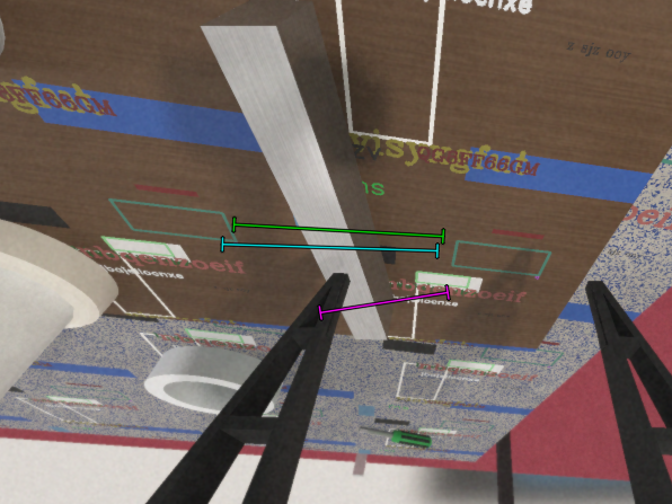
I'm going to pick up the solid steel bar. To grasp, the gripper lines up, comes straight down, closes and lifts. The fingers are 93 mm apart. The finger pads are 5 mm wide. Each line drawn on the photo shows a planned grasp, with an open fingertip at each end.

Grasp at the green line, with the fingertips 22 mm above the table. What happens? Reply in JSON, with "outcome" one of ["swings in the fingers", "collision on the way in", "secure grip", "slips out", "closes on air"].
{"outcome": "secure grip"}
